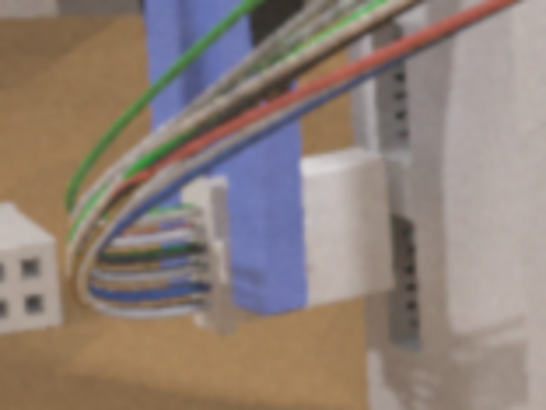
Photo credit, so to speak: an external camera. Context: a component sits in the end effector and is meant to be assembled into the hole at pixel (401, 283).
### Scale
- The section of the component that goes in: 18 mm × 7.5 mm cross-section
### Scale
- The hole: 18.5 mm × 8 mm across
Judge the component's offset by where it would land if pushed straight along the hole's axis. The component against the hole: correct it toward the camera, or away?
away
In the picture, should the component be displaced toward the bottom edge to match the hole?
Yes
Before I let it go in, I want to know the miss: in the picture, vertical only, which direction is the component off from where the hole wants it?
Up
